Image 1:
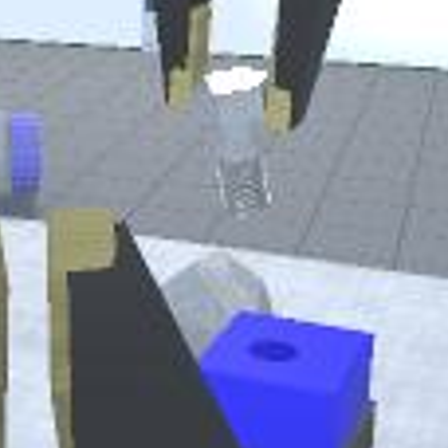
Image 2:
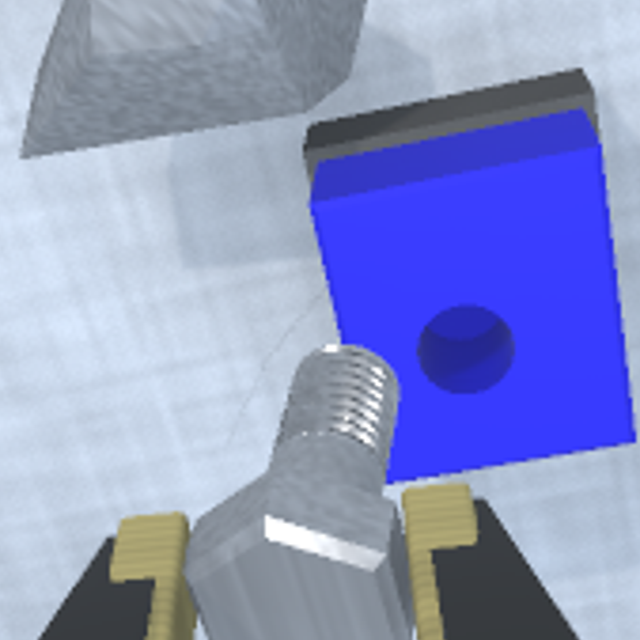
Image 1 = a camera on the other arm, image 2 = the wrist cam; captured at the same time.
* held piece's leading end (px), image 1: [247, 209]
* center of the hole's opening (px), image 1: [273, 350]
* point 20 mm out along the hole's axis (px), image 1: [278, 276]
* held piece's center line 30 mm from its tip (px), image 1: [233, 99]
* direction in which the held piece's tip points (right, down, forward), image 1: [0.17, 0.91, 0.38]
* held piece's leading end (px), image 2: [346, 387]
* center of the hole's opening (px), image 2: [465, 350]
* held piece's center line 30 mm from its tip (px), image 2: [303, 578]
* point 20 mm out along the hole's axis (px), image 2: [472, 418]
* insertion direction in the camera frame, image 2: [0.04, -0.50, 0.87]
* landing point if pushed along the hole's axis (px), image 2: [356, 281]
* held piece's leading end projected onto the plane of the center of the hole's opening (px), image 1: [240, 325]

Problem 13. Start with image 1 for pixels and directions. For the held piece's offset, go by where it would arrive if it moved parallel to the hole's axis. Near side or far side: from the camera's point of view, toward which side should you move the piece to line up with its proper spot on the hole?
Near side

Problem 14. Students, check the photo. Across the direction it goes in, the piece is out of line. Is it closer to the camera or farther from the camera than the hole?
Farther

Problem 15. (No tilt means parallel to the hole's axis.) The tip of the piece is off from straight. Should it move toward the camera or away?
toward

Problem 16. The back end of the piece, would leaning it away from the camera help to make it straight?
Yes

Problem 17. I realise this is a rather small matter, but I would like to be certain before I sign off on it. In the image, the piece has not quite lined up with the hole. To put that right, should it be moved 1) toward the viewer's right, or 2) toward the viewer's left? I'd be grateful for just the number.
1

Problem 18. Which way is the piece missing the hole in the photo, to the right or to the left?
It's missing it to the left.
